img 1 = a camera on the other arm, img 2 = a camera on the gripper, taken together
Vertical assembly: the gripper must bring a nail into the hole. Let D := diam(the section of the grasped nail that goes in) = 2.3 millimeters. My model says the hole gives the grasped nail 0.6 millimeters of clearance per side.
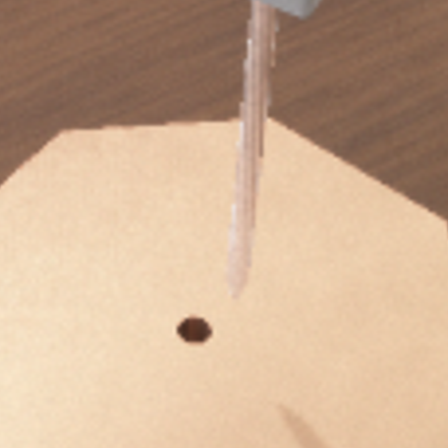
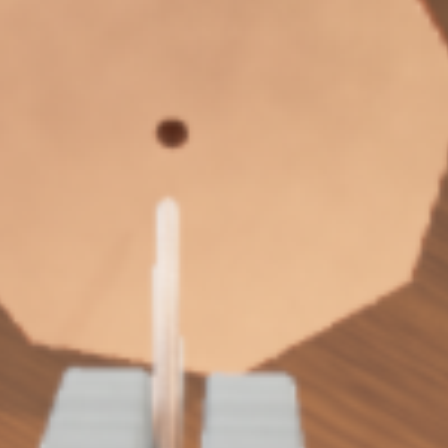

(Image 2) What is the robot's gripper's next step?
Move the nail 4.1 mm nearer to the camera. Then push it straight in.
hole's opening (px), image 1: (194, 330)
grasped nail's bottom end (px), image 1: (235, 301)
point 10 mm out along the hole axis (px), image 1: (201, 270)
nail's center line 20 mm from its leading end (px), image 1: (249, 163)
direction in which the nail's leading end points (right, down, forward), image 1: [-0.01, 0.66, 0.75]
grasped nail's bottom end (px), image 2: (168, 198)
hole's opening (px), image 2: (171, 133)
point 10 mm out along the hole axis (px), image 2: (168, 172)
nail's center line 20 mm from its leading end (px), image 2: (167, 283)
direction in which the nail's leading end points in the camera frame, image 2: [-0.03, -0.49, 0.87]
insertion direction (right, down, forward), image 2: [0.00, -0.51, 0.86]
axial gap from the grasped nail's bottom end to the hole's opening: 7.7 mm
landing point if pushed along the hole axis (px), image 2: (170, 168)
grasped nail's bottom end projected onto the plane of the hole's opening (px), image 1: (229, 346)
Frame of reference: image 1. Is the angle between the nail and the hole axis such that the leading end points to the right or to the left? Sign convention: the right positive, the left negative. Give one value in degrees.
1
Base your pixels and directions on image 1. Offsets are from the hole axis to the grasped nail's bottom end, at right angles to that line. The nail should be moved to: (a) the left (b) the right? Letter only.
a
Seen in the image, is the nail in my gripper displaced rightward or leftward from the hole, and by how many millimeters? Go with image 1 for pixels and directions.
Rightward, 3.8 mm
